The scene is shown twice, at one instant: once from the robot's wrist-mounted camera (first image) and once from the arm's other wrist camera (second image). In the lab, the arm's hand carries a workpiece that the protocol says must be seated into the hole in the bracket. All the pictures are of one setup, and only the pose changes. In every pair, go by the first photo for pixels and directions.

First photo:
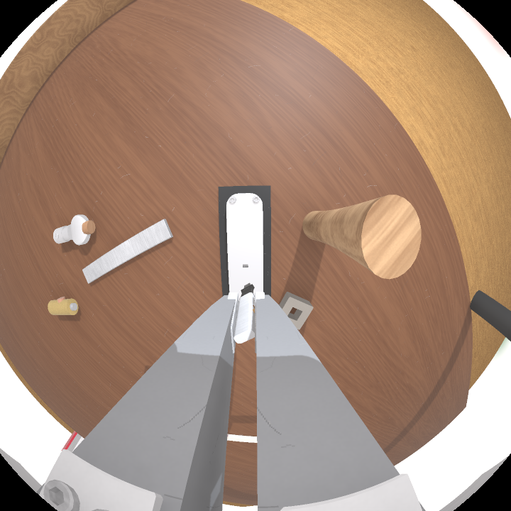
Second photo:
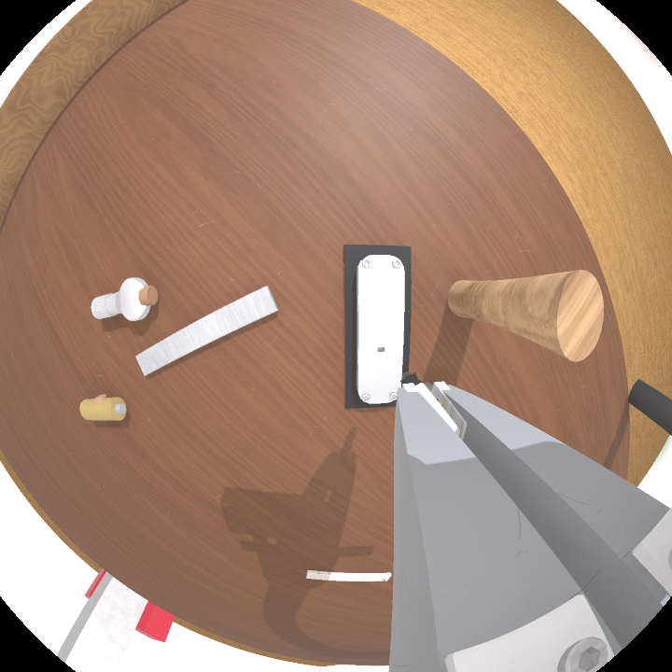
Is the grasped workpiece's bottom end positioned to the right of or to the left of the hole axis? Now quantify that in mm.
2 mm right
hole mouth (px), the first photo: [245, 265]
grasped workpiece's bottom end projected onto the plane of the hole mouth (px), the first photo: [248, 266]
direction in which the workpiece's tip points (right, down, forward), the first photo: [-0.01, -0.23, 0.97]

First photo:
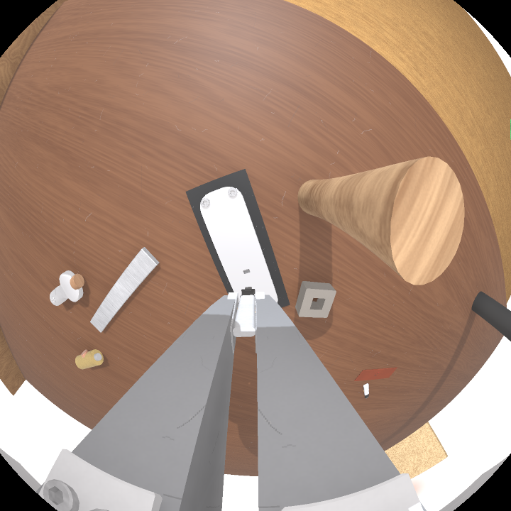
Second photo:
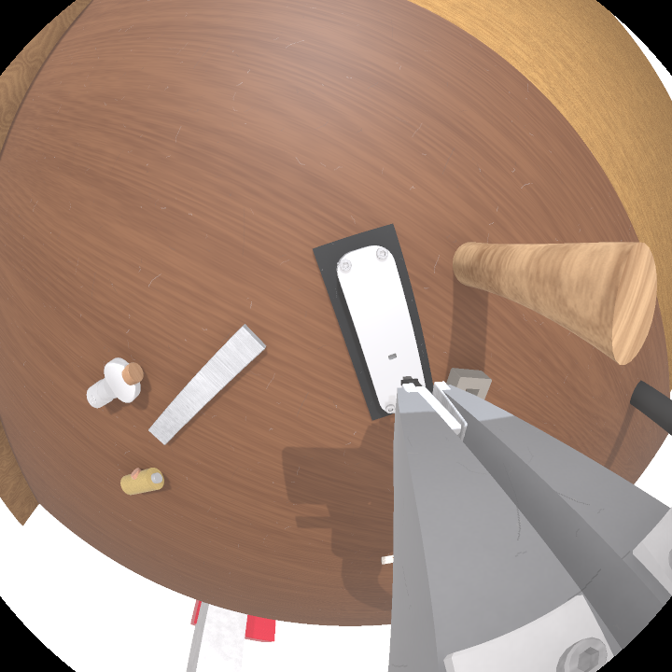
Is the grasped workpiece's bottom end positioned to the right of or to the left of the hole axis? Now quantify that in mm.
1 mm right
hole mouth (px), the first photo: [246, 271]
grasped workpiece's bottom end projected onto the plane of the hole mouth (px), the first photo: [248, 272]
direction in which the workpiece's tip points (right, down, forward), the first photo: [0.00, -0.15, 0.99]

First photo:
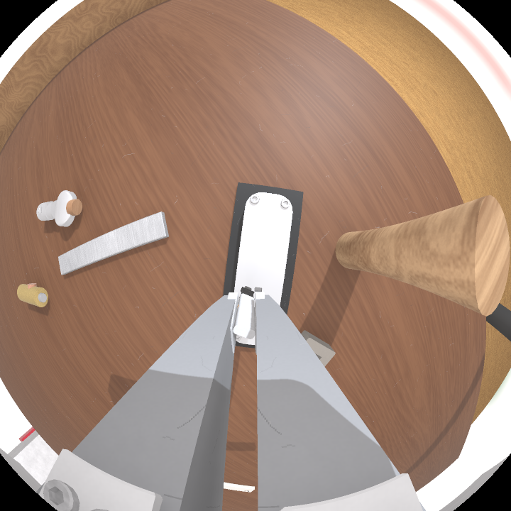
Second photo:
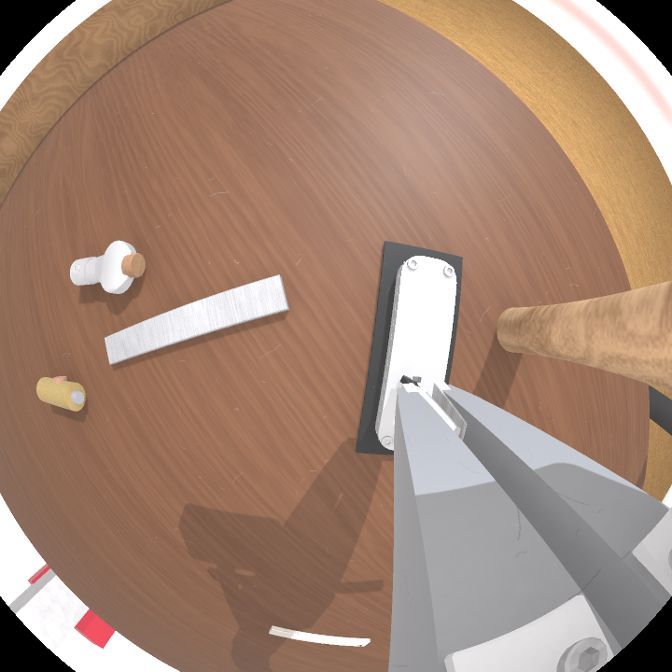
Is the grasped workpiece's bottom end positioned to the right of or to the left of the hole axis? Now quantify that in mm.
7 mm left
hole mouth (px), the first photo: [258, 289]
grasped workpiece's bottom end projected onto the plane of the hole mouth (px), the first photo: [247, 287]
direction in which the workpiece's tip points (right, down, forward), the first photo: [-0.01, -0.16, 0.99]

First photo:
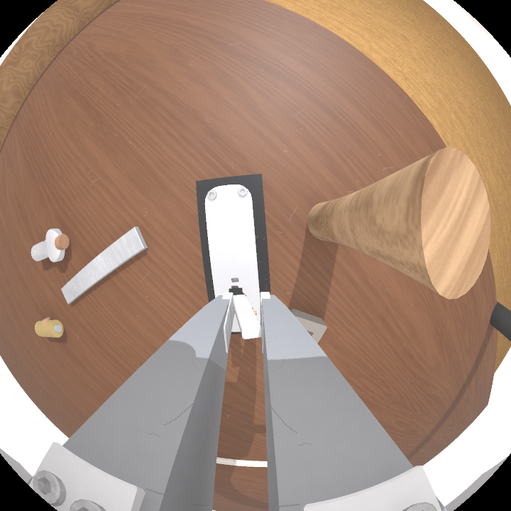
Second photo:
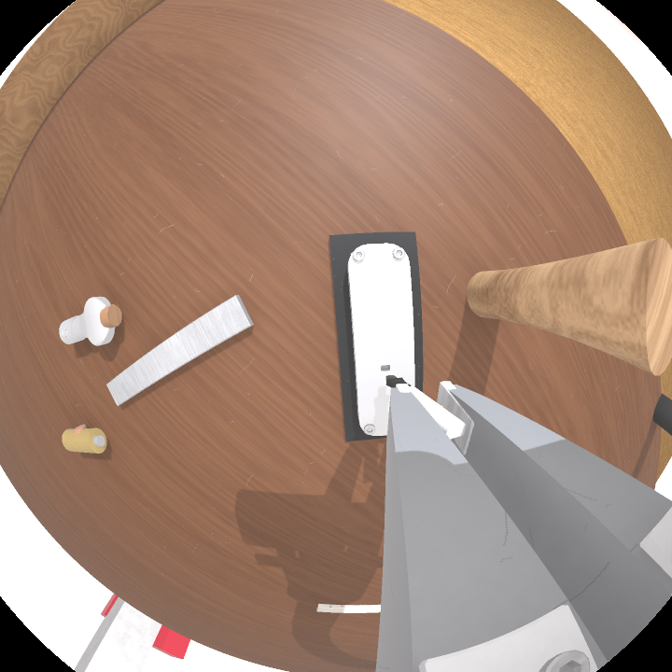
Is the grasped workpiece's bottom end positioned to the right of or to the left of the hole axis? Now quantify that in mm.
1 mm right
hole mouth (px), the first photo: [235, 280]
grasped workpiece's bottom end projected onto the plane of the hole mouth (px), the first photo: [235, 283]
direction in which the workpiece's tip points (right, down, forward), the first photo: [-0.23, -0.19, 0.96]

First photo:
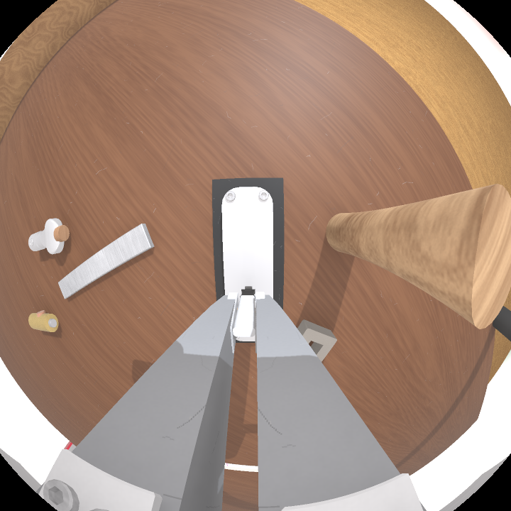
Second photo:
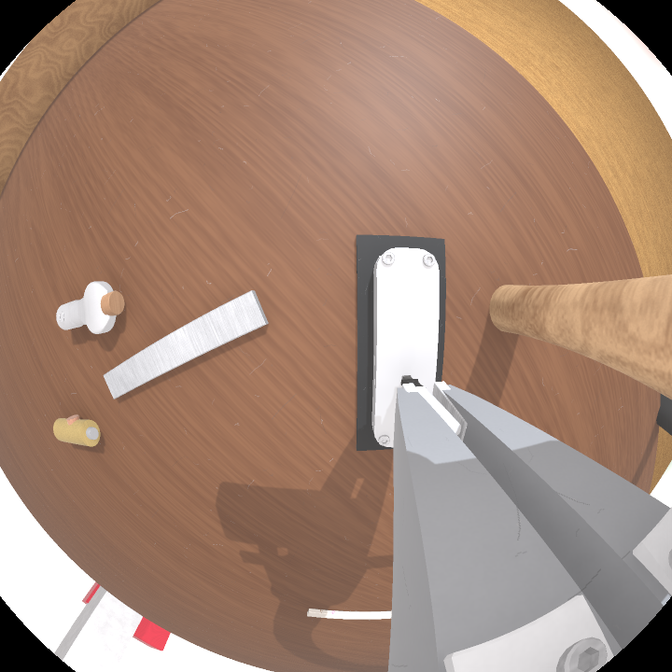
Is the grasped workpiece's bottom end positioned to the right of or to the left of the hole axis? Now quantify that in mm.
0 mm
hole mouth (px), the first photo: [248, 288]
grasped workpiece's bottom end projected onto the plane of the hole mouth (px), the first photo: [248, 288]
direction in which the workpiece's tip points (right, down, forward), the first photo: [0.00, -0.15, 0.99]

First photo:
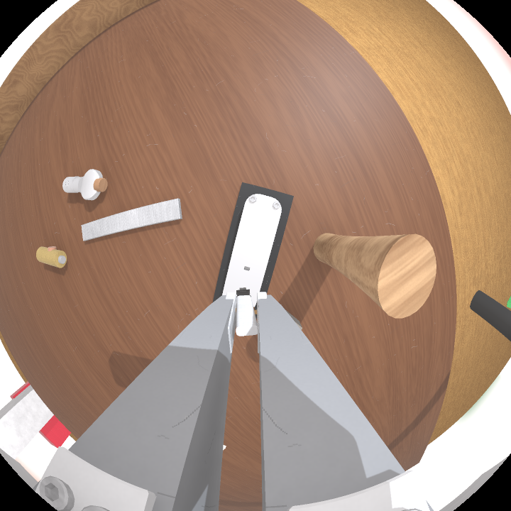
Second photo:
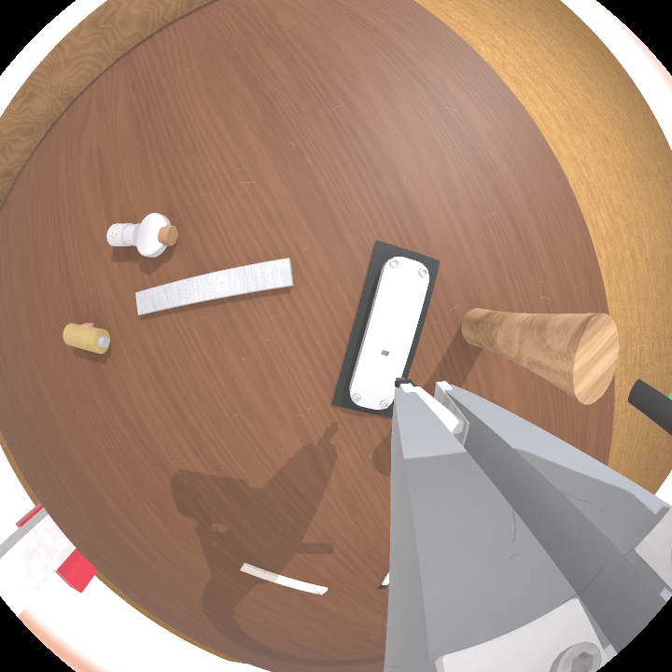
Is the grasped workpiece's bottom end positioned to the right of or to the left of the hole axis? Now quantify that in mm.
1 mm left
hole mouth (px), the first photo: [246, 268]
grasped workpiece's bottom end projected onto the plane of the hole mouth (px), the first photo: [245, 272]
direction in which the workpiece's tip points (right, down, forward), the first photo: [-0.09, -0.13, 0.99]
